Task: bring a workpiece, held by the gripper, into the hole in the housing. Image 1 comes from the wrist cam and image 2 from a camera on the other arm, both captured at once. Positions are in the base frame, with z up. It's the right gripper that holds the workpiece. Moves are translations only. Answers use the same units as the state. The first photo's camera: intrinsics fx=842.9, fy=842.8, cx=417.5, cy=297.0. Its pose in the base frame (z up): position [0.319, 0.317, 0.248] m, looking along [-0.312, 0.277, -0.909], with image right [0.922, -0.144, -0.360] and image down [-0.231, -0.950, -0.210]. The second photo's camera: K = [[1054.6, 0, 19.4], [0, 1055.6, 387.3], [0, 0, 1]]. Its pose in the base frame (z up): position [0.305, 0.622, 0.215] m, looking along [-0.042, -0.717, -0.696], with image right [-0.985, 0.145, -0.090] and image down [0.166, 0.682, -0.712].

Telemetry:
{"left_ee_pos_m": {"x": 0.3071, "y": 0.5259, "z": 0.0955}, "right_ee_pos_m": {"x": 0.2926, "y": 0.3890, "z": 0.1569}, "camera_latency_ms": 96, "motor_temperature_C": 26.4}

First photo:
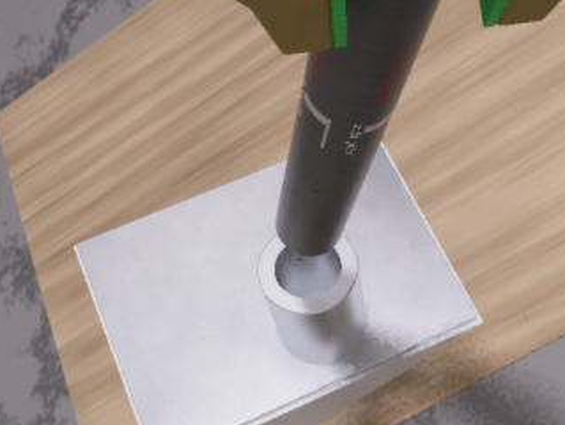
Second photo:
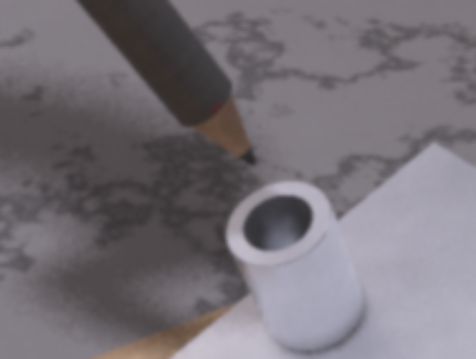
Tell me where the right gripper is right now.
{"x": 0.2926, "y": 0.3890, "z": 0.1569}
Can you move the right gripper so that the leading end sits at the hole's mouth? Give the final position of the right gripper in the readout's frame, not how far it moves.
{"x": 0.2860, "y": 0.3925, "z": 0.1391}
